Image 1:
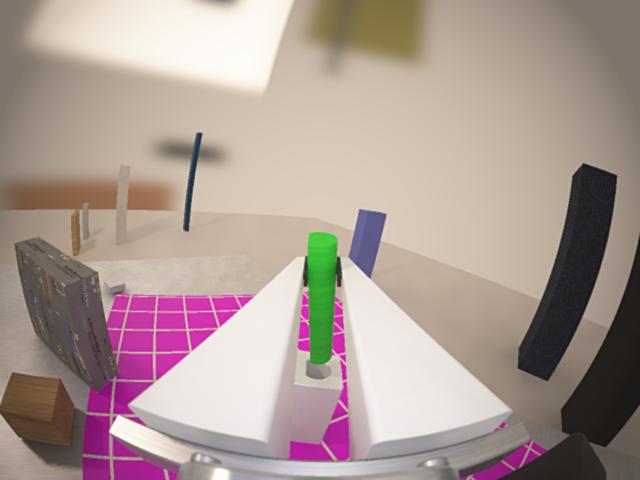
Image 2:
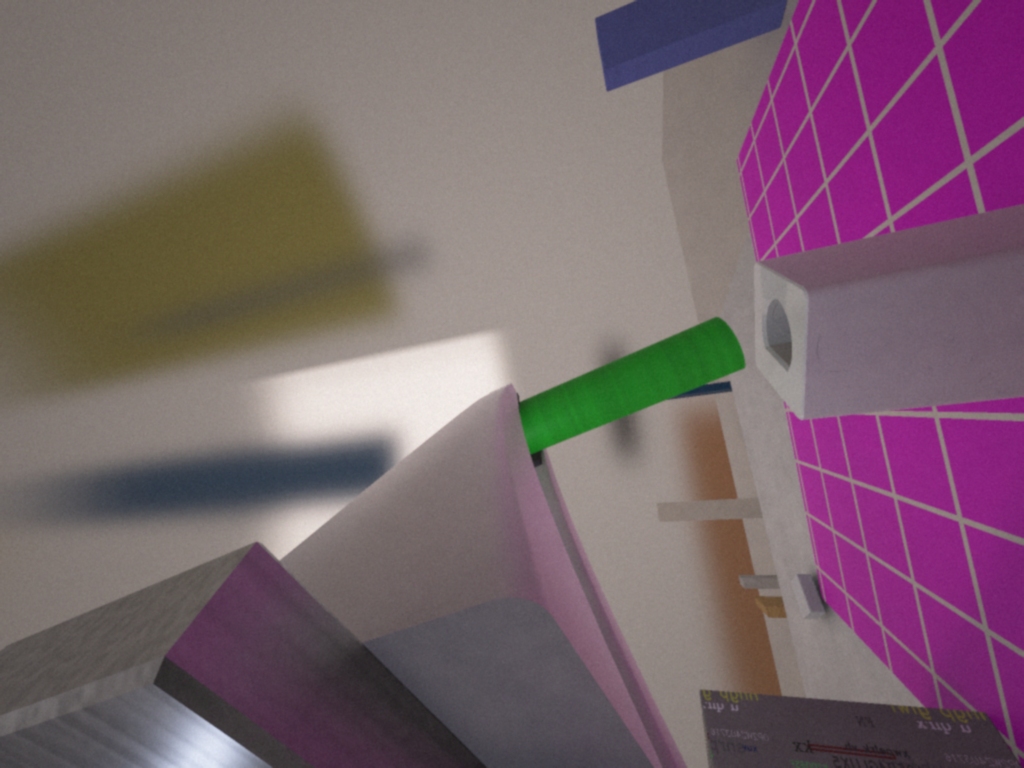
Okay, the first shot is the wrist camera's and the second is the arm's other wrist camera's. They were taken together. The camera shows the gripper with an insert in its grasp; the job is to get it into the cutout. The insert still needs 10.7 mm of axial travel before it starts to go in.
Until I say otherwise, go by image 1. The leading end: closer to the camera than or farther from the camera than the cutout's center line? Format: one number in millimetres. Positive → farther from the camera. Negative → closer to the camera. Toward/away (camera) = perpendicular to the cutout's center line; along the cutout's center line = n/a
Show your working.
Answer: Image 1: leading end at [318, 354], cutout at [316, 368]
Image 2: leading end at [727, 344], cutout at [775, 336]
Let g be the gap along the axis, d the offset away from image 1's camera, and s the offset to the right in image 1
s ≈ -0.9 mm
In image 1 it looks 8.7 mm out along the axis: 0.75 g + 0.66 d = 8.7
In image 2 it looks 10.6 mm out along the axis: 0.96 g + 0.24 d - 0.16 s = 10.6
Solving: g = 10.6 mm, d = 1.1 mm
Final answer: 1.1

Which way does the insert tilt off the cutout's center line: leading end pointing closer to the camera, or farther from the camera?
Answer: Farther

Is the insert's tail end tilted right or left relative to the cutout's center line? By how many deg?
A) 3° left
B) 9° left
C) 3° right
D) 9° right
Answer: B
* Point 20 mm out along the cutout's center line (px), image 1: [322, 343]
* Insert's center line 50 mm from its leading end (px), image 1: [318, 286]
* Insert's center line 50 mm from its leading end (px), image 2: [554, 416]
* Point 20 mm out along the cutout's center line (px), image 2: [690, 349]
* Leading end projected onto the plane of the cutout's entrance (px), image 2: [773, 337]
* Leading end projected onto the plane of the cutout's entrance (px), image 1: [315, 367]
